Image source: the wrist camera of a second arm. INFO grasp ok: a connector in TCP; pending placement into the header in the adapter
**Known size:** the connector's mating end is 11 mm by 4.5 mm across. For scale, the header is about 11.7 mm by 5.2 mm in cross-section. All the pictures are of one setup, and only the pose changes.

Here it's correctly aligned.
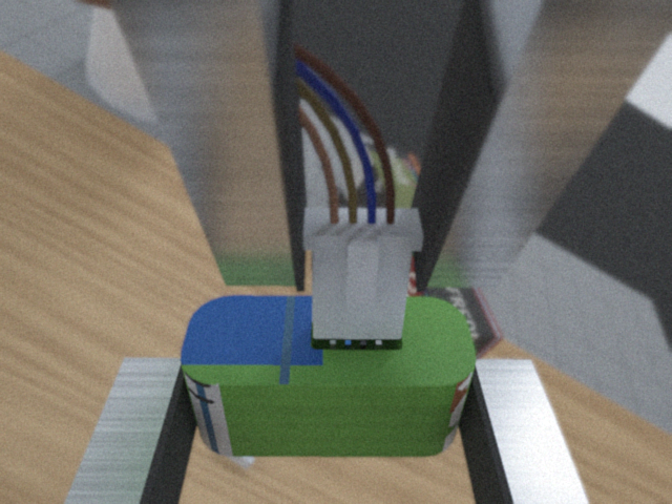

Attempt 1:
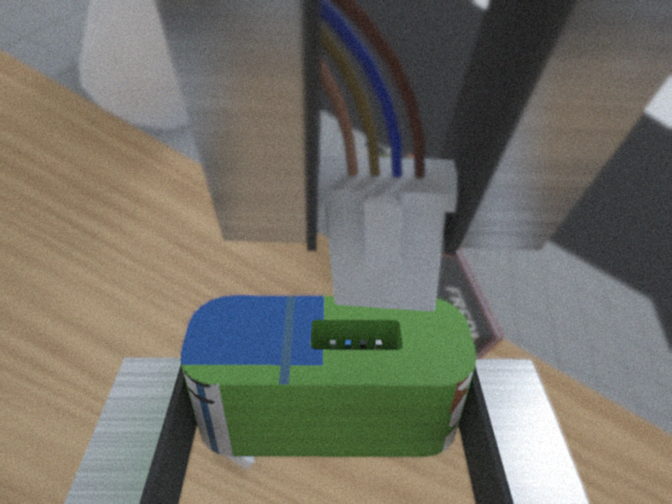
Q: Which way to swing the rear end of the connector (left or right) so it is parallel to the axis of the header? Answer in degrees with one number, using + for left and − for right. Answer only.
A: -4
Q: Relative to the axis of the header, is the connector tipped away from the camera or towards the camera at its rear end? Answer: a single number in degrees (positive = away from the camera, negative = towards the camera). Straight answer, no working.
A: -6
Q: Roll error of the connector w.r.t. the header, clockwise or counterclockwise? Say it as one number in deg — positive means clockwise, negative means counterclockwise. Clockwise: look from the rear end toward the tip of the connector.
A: 8
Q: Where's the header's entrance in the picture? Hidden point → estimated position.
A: (356, 334)
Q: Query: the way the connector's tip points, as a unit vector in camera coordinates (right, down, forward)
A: [0.06, 0.70, 0.71]

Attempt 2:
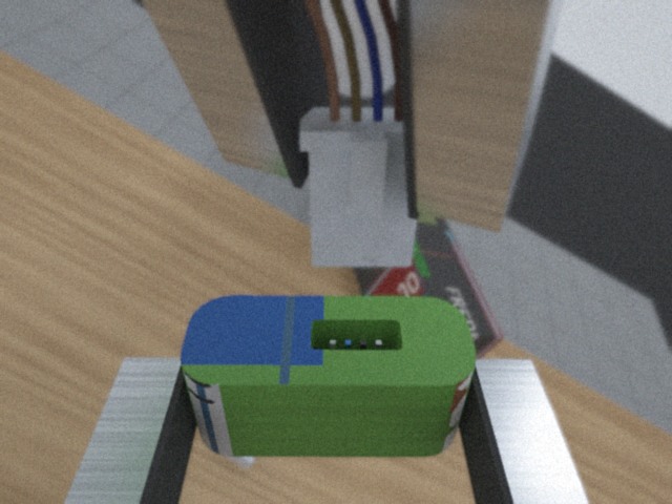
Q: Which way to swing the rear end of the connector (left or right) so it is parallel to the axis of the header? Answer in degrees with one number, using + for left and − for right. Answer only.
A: 0
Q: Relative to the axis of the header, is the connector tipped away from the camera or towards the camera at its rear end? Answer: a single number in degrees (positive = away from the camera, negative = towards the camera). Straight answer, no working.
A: 0
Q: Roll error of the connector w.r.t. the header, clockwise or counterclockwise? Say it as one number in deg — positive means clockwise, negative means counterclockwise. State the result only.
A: 0
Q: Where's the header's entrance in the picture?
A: (356, 334)
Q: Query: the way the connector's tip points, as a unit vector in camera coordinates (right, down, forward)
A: [-0.01, 0.77, 0.64]

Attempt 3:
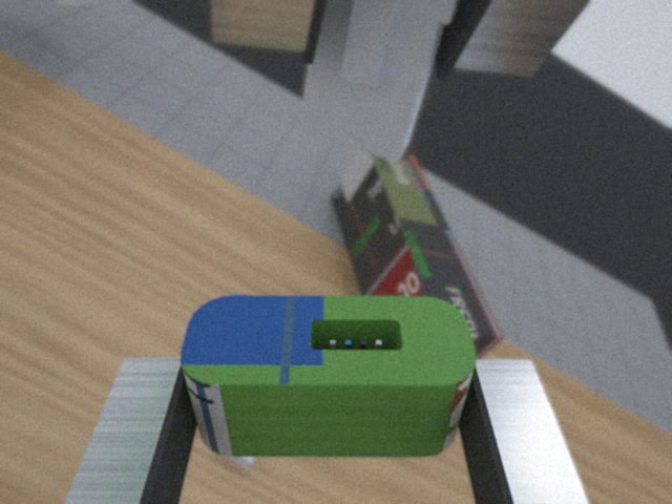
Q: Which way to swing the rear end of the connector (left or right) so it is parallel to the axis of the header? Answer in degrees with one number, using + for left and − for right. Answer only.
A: 9
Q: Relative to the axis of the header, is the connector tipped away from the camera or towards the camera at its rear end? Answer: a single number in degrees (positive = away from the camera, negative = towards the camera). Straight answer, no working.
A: -5
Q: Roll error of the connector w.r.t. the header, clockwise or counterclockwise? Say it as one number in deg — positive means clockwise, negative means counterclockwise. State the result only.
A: 20
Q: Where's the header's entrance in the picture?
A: (356, 334)
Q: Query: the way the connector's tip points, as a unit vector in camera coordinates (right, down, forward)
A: [-0.16, 0.69, 0.70]
